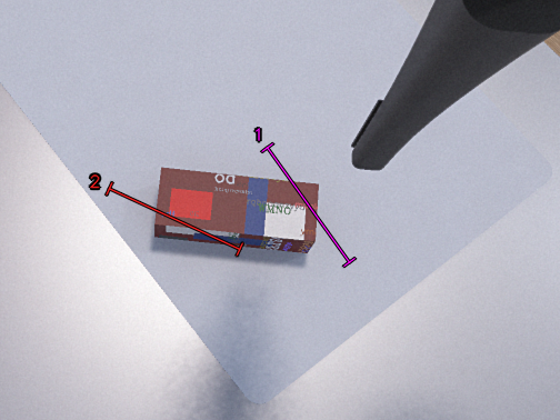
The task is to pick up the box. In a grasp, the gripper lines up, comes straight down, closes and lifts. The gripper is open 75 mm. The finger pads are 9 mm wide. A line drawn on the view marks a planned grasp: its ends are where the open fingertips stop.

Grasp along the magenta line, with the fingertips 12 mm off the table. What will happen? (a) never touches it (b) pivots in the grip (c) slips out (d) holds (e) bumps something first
c
